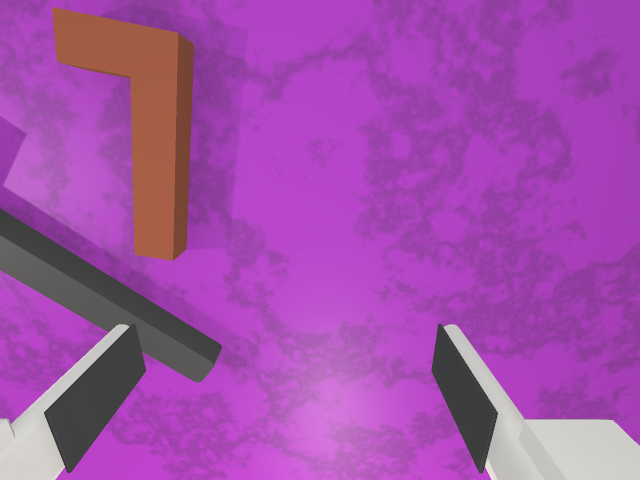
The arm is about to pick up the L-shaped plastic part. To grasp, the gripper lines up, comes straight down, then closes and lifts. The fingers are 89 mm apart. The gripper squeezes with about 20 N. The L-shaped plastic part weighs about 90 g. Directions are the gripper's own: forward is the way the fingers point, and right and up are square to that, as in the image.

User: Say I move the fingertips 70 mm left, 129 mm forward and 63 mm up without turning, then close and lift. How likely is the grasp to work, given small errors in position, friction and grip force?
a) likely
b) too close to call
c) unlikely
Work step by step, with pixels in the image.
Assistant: Open fingertips: (125, 132) and (264, 132)
Their height above the table: 7 mm
Way in: clear.
The fingers overlap it by 15 mm from their tips.
Width at the pads: 25 mm
Once gripped, the pads press on it head-on.
Weight: about 90 g
Center of mass: (150, 132), 7 mm horizontally from the middle of where it's gripped
The pads can hold that.
Answer: a
